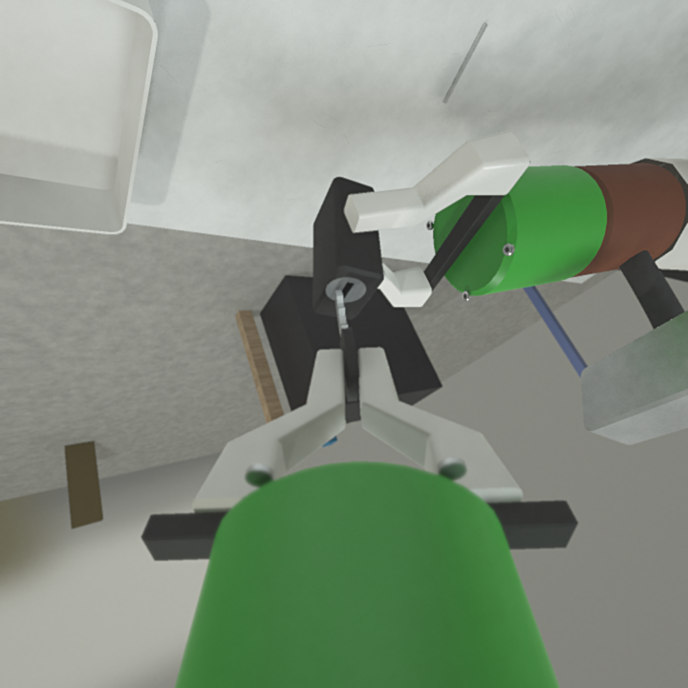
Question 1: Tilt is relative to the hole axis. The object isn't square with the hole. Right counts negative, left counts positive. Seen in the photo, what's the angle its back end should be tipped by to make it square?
6°
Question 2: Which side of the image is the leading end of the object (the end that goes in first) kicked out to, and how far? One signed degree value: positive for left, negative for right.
6°
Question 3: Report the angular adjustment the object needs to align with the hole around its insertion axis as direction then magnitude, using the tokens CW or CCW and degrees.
CW 20
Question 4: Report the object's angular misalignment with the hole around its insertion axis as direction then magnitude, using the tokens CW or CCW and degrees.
CCW 20
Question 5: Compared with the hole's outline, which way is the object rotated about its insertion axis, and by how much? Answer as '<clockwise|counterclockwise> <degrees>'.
counterclockwise 20
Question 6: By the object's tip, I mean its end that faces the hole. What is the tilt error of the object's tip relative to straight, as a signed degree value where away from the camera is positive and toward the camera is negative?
-3°
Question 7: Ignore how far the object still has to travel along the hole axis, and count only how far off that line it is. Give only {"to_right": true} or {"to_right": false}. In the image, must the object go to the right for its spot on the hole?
{"to_right": true}
